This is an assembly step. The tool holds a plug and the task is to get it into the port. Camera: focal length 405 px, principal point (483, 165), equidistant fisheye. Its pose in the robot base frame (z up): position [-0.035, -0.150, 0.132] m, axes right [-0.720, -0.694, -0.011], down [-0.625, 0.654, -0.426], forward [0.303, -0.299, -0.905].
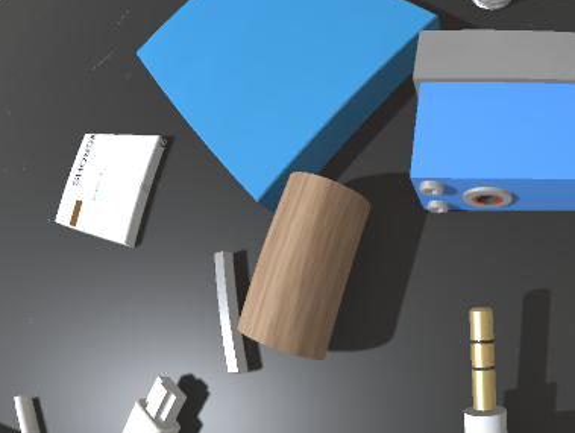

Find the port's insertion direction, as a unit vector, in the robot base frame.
[0.68, -0.73, 0.00]
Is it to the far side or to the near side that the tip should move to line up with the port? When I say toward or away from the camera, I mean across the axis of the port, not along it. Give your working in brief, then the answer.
Tip at (480, 307), port at (487, 199)
Gap along the axis ≈ 33.1 mm
Pushed straight in, it lands at (482, 196)
Its miss has a component of 2.9 px to the near side
Scale that way ≈ 1.16 px/mm
Offset = 2.9 / 1.16 = 2.5 mm
Answer: Far side
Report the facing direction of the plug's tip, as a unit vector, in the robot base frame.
[0.72, -0.69, 0.12]
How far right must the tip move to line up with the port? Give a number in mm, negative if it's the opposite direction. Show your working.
Tip at (480, 307), port at (487, 199)
Gap along the axis ≈ 33.1 mm
Pushed straight in, it lands at (482, 196)
Its miss has a component of 4.7 px left
Scale that way ≈ 3.29 px/mm
Offset = 4.7 / 3.29 = 1.4 mm
Answer: 1.4
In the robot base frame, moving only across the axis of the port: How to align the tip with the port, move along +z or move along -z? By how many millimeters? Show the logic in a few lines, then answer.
Move right ≈ 1.4 mm, along [-0.73, -0.68, -0.01]
Move to the far side ≈ 2.5 mm, along [0.01, 0.01, -1.00]
z: 1.4 × -0.01 + 2.5 × -1.0 = -2.5 mm
Answer: 2.5 mm -z
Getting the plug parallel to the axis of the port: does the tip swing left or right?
Right
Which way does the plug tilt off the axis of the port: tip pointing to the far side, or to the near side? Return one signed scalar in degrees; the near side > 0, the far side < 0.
7
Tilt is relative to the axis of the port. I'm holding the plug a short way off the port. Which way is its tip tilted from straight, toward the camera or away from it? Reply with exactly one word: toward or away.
toward
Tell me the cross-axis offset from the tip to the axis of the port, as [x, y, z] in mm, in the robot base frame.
[-1.0, -0.9, -2.5]
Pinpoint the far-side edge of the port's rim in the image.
(487, 203)
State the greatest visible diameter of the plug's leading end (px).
16
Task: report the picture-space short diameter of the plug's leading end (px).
1
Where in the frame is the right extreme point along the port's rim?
(498, 199)
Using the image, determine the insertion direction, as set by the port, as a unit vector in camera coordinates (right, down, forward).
[0.02, -0.90, 0.43]
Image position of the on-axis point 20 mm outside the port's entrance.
(486, 263)
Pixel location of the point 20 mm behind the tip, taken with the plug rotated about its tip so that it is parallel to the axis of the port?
(479, 378)
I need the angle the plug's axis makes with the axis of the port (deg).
8
